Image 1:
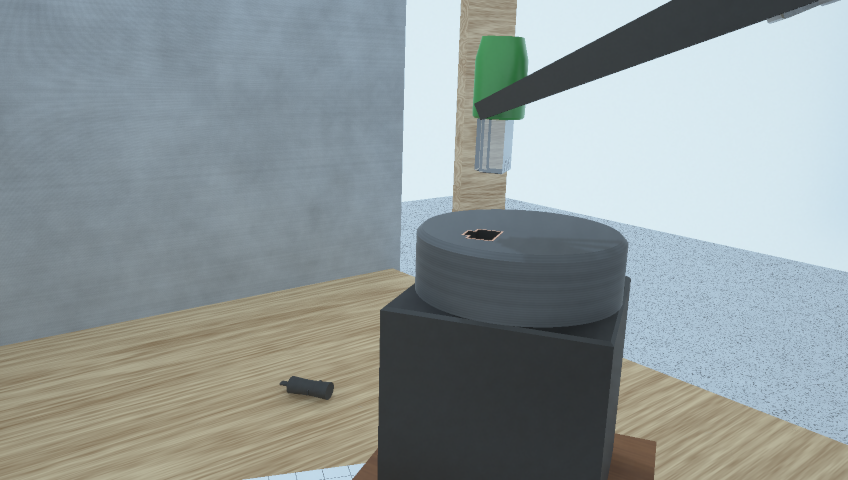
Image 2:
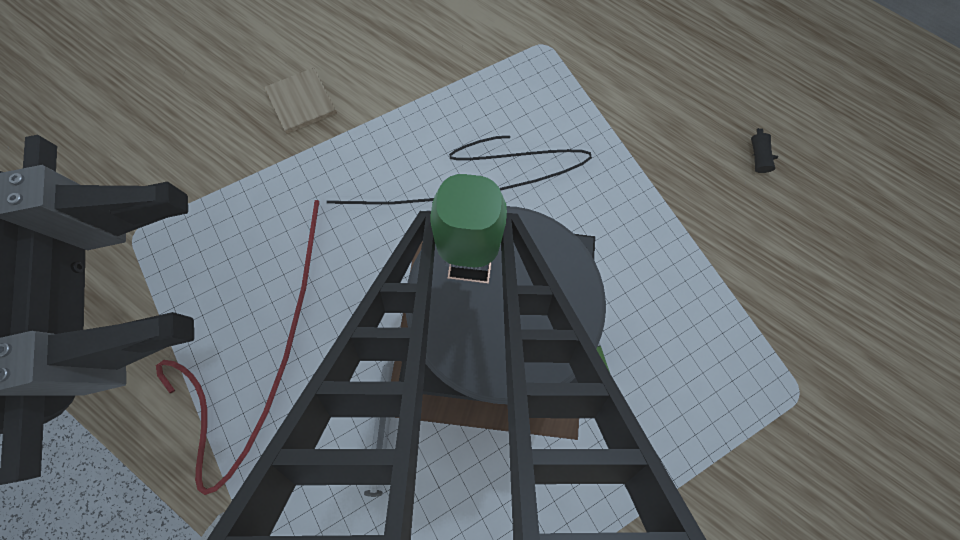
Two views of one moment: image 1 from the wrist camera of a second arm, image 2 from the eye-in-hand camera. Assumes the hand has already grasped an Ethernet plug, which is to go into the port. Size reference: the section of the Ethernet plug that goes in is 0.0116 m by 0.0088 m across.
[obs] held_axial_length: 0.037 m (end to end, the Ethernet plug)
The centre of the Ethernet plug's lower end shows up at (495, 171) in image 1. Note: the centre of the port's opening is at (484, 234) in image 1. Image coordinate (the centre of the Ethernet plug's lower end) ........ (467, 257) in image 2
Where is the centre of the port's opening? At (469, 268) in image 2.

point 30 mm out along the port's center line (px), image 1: (490, 132)
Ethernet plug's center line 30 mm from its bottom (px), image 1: (501, 63)
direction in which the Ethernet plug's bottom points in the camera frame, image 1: [-0.04, 0.97, 0.22]
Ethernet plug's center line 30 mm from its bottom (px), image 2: (468, 215)
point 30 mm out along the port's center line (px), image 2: (469, 236)
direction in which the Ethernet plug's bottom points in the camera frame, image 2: [-0.05, 0.26, 0.97]
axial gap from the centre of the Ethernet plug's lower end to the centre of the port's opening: 19 mm
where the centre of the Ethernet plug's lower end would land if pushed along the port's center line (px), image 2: (468, 274)
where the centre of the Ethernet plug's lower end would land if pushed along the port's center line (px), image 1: (491, 235)
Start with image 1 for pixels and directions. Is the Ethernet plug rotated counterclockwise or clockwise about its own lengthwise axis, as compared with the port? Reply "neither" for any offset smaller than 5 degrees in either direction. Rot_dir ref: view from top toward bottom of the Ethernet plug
neither
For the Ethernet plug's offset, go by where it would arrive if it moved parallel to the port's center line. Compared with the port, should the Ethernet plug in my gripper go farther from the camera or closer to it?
It should go farther from the camera.
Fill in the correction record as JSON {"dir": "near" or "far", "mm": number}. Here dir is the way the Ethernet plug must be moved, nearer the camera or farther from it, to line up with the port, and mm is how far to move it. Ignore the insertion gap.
{"dir": "far", "mm": 1}
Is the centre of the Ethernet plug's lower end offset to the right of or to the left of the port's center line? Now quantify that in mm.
right, 2 mm
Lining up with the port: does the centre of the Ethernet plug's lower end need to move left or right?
left
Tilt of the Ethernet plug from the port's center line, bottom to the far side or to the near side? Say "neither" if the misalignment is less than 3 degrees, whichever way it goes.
neither
